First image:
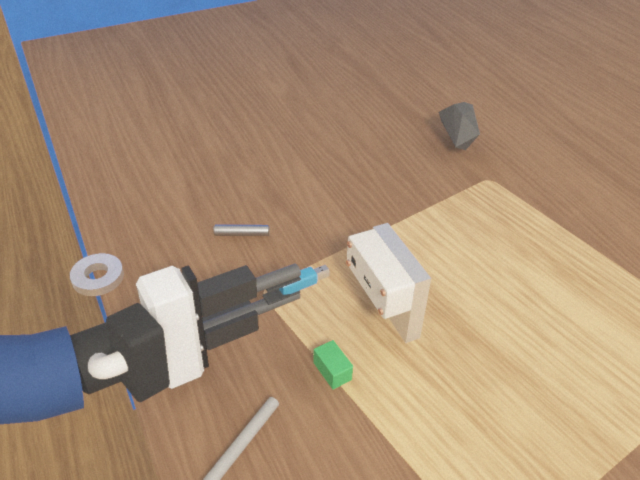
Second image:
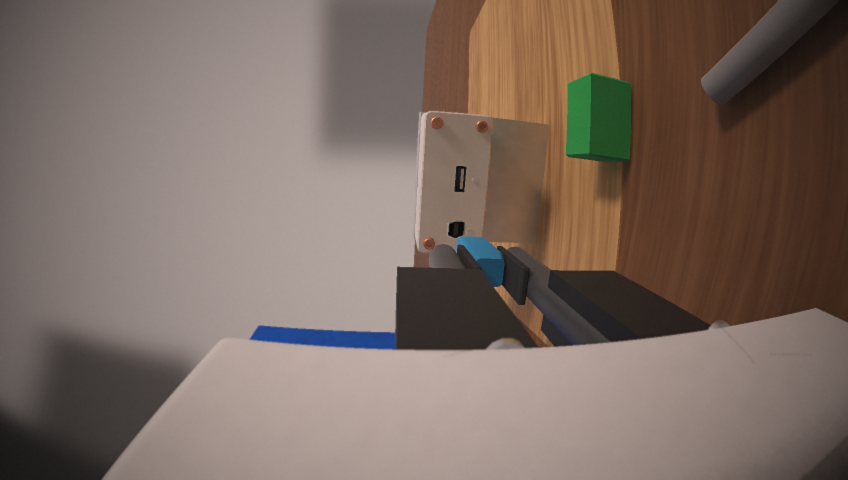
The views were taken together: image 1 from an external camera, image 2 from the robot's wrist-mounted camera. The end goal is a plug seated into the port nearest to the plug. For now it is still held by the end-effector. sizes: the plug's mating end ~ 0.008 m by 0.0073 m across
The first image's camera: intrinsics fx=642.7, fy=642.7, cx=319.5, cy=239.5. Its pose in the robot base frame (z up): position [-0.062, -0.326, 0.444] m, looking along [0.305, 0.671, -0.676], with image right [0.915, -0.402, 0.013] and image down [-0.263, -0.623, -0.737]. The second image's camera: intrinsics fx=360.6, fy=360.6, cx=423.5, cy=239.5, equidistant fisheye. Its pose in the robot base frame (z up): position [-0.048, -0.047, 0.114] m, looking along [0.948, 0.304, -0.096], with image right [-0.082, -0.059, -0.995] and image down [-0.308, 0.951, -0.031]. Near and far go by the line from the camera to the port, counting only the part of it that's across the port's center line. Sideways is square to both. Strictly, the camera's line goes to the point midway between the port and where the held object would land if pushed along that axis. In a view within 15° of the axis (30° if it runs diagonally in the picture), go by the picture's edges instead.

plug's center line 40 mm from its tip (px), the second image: (488, 271)
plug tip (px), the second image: (465, 244)

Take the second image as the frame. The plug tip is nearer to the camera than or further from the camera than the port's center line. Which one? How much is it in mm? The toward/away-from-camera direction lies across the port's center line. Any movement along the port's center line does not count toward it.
nearer, 0.7 mm
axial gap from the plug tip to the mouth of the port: 23.7 mm
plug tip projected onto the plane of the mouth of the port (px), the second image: (456, 228)
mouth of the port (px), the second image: (456, 229)
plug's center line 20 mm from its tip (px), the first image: (305, 278)
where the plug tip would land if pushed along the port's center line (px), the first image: (353, 261)
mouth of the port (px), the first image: (353, 261)
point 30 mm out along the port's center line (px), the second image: (468, 250)
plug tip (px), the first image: (327, 269)

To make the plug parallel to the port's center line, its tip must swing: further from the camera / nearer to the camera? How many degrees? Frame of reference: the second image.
nearer, 6°

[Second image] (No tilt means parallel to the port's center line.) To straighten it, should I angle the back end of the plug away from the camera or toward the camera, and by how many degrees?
Away from the camera, 6 degrees
